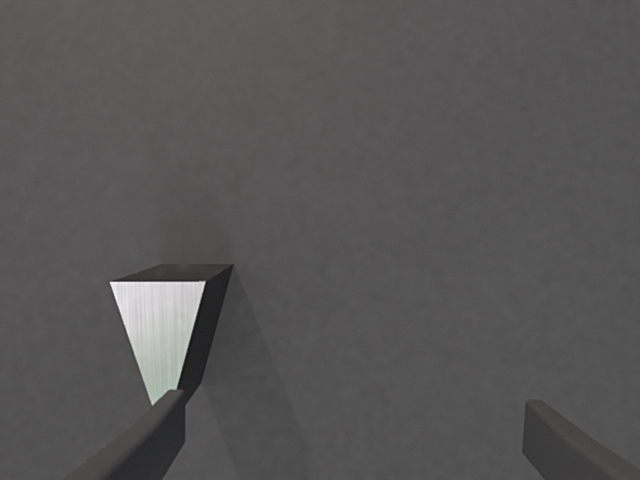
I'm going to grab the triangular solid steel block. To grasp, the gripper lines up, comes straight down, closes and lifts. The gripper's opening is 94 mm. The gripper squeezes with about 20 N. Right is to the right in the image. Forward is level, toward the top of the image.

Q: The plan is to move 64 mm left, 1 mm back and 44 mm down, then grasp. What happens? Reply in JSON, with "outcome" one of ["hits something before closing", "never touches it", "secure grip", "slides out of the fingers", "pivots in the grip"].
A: {"outcome": "secure grip"}

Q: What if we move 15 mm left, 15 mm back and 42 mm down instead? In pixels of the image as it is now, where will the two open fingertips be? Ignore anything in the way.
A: (186, 396) and (429, 403)

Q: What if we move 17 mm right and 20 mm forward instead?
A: (243, 349) and (587, 358)

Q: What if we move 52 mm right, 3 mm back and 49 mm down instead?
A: (356, 361) and (592, 368)

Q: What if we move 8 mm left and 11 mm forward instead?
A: (155, 377) and (496, 387)

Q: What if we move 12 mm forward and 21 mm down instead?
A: (206, 349) and (492, 357)

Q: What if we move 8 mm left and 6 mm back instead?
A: (158, 437) and (495, 447)
